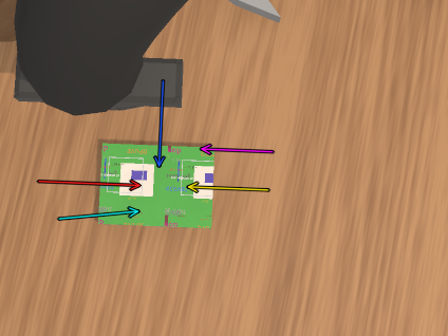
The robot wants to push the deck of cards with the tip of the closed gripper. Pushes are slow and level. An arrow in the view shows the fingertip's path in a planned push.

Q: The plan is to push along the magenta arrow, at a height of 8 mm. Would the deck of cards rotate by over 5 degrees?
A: Yes.

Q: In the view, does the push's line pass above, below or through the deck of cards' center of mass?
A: Above it

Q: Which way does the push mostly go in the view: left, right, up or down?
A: left

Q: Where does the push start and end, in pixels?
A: From (272, 151) to (201, 149)
